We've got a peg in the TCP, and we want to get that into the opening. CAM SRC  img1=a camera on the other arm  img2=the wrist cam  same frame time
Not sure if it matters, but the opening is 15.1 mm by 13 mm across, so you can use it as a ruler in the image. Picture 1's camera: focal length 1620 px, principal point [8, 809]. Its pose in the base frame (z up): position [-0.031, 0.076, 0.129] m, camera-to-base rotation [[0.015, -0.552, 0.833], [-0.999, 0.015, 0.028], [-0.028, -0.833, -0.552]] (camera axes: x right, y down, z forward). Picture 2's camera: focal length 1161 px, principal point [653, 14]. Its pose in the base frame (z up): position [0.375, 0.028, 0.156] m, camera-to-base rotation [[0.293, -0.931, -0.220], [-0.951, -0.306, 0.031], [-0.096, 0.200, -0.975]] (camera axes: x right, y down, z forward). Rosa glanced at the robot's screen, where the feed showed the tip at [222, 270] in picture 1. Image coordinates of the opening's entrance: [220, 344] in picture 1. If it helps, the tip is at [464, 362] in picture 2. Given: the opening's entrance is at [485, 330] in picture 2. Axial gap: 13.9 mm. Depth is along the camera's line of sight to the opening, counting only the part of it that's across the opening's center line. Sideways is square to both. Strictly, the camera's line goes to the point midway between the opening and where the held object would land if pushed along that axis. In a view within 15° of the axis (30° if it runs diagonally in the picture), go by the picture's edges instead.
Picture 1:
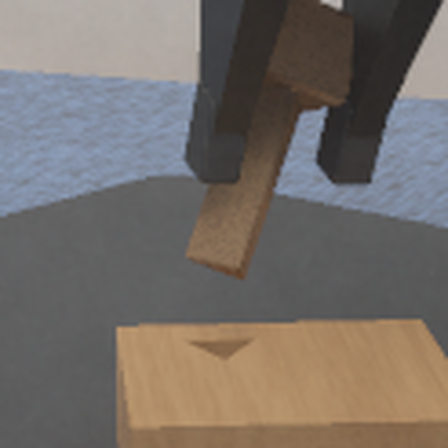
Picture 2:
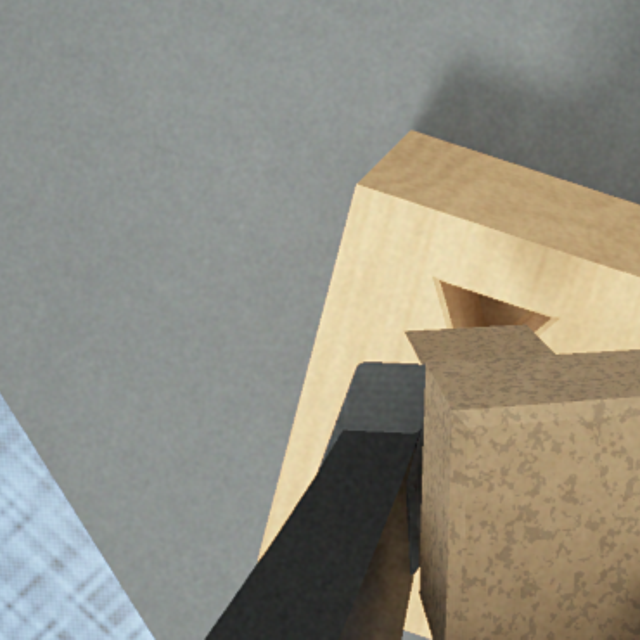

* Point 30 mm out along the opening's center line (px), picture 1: [227, 190]
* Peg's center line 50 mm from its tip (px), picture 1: [308, 12]
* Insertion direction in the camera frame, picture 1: [0.03, 0.83, 0.55]
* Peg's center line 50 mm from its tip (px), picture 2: [578, 533]
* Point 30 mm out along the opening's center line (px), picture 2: [415, 468]
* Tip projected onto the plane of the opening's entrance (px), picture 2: [492, 307]
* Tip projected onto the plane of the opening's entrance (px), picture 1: [219, 339]
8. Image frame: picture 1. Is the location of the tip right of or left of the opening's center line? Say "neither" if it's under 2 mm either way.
neither
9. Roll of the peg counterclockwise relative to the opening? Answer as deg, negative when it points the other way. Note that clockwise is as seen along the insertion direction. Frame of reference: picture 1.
+14.2
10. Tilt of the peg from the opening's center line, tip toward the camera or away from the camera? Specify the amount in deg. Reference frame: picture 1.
Toward, 22.4°
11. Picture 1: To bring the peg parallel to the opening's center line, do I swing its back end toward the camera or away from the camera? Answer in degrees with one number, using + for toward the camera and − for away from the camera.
+22.4
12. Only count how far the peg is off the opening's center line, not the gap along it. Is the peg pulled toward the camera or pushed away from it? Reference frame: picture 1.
pushed
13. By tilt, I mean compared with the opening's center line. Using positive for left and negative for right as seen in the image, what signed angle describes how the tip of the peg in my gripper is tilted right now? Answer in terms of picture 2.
15.4°
